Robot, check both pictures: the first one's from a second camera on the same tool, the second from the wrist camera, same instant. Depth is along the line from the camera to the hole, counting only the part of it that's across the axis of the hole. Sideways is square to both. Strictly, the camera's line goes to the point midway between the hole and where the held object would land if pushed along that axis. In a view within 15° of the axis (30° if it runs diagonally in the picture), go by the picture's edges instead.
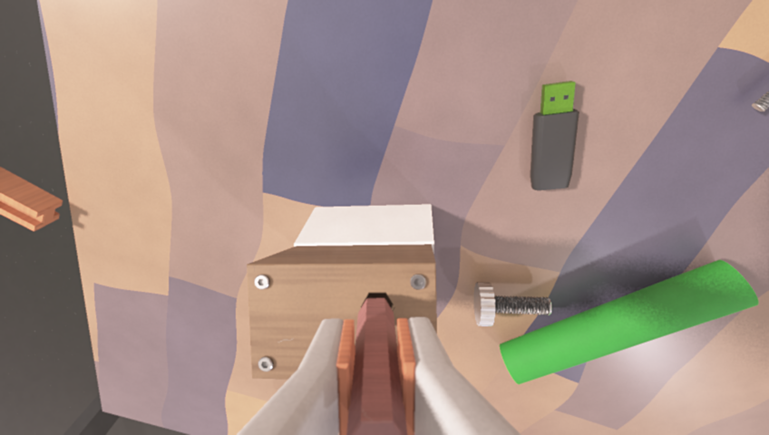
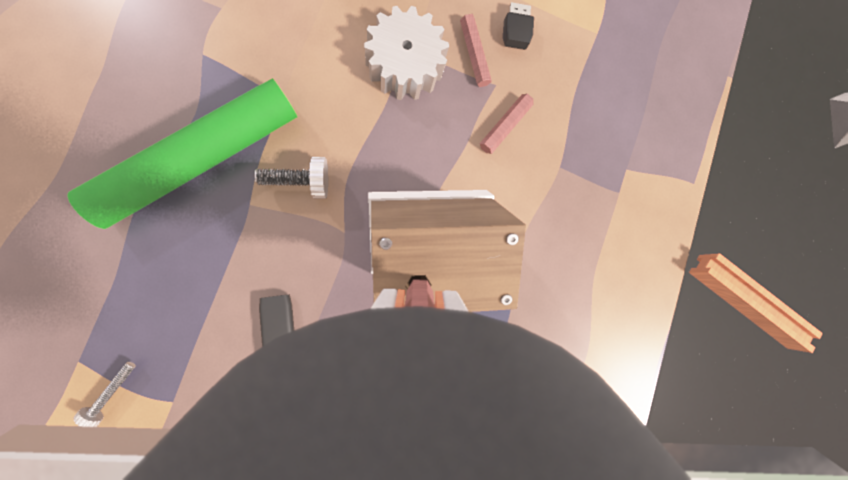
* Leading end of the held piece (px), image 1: (375, 312)
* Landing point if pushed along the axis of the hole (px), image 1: (377, 307)
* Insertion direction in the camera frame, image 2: [-0.13, -0.34, 0.93]
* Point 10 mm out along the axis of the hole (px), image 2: (421, 297)
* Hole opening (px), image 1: (377, 307)
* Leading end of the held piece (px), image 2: (420, 291)
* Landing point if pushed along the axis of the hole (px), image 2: (418, 285)
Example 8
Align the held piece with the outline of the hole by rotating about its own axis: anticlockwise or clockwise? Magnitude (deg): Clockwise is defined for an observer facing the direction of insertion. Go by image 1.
1.7° anticlockwise
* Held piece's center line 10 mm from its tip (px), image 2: (419, 300)
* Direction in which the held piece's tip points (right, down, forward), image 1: [-0.02, -0.20, 0.98]
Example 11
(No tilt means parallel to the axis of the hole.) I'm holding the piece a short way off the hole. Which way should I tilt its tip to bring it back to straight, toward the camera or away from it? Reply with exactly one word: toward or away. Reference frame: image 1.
away
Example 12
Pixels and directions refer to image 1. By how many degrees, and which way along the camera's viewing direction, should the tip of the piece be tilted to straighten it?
5.4° away from the camera
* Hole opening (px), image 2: (418, 285)
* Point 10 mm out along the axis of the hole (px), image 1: (373, 318)
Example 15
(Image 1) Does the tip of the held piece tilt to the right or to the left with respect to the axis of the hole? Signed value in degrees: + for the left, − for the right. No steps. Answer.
10.4
